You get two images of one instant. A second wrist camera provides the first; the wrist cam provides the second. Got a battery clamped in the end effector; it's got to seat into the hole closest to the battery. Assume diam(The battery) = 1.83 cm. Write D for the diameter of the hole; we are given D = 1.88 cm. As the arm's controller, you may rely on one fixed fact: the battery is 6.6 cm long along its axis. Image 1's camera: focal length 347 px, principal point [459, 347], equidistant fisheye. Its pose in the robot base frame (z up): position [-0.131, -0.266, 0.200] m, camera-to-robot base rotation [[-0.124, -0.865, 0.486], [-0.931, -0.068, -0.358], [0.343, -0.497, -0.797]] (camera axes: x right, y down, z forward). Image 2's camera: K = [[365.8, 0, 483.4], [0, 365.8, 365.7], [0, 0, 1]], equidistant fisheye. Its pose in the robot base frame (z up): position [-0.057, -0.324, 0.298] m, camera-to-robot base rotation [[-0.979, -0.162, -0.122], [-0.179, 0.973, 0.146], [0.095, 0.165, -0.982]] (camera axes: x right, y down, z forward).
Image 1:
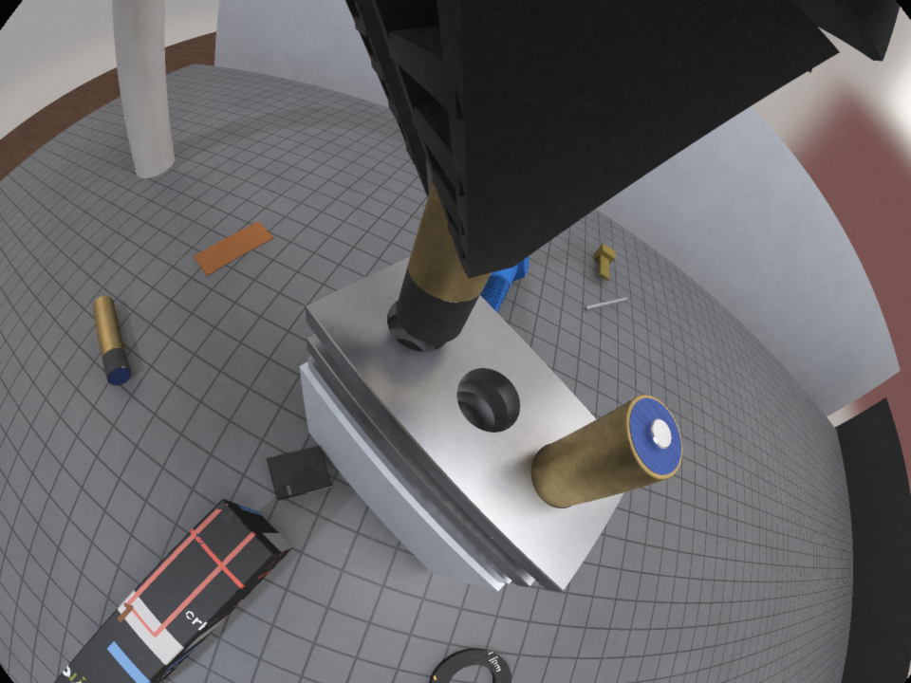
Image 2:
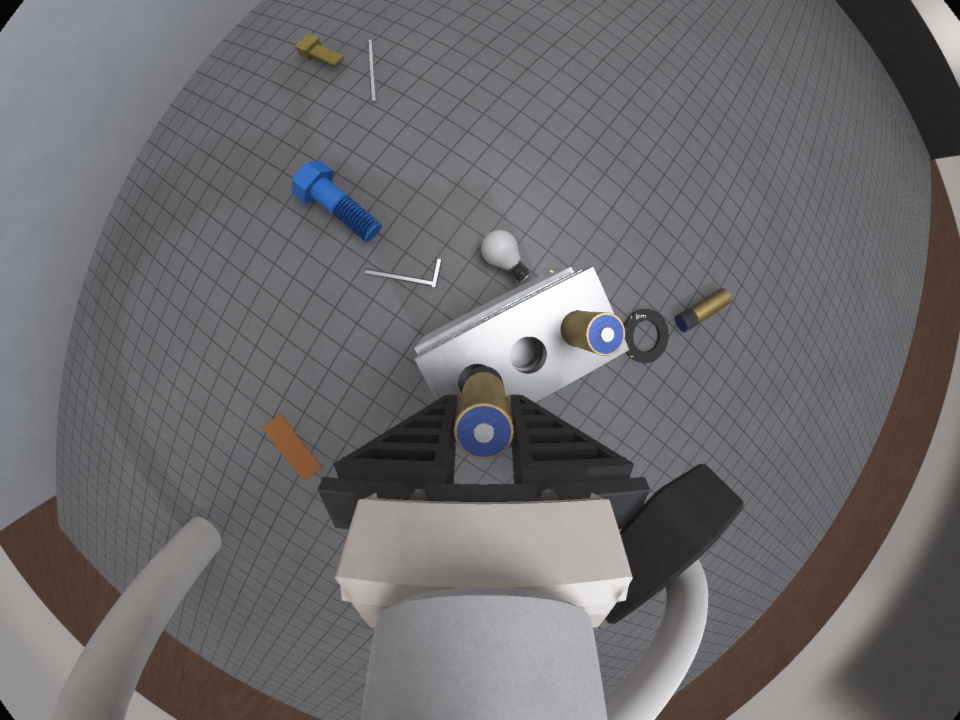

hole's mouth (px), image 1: [419, 322]
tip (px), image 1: [429, 316]
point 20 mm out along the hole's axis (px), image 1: [441, 276]
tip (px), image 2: [483, 384]
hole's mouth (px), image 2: [477, 382]
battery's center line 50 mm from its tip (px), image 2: [483, 417]
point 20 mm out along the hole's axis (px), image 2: [480, 392]
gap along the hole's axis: 7 mm
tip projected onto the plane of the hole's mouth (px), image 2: [482, 381]
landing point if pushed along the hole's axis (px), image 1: [423, 330]
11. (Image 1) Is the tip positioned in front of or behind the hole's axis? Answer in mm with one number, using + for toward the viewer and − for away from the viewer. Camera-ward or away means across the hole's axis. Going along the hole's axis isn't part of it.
2
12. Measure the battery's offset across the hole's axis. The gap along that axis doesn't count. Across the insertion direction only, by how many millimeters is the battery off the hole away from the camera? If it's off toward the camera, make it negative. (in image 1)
-2 mm
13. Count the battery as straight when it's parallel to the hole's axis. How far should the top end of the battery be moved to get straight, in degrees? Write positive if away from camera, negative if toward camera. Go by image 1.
-4°
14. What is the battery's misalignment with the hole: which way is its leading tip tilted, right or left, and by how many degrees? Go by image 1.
Right, 3 degrees
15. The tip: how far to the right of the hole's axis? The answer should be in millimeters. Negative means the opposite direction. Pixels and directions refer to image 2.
3
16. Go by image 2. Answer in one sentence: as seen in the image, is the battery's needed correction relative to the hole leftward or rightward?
Its needed correction is leftward.
